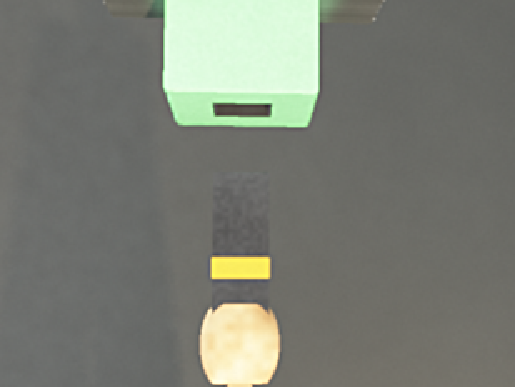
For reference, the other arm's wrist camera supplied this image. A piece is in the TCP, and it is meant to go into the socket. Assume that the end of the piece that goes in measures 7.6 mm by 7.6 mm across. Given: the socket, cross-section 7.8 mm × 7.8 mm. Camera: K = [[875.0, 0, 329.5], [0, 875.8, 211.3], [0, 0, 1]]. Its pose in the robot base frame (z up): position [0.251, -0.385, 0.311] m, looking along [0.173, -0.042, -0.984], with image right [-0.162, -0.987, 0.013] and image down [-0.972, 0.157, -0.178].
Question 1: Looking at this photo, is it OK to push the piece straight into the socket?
Yes. It's lined up and straight, so guide it straight in.
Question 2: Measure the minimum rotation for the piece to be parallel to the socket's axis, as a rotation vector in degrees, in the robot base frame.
[0, 0, 0]
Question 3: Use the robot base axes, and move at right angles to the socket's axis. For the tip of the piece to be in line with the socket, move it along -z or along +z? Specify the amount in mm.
+z, 0.1 mm
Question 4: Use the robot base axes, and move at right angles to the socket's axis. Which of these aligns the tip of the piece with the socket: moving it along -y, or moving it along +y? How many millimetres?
0.0 mm
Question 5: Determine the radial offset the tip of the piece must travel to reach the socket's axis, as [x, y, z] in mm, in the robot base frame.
[0.0, 0.0, 0.1]
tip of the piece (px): (241, 176)
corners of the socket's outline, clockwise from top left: (213, 103), (270, 104), (269, 117), (215, 116)
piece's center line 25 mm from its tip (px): (240, 357)
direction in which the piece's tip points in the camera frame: [0.00, -0.99, 0.13]
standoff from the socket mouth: 9.4 mm
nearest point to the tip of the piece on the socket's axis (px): (241, 176)
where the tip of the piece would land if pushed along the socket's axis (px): (242, 110)
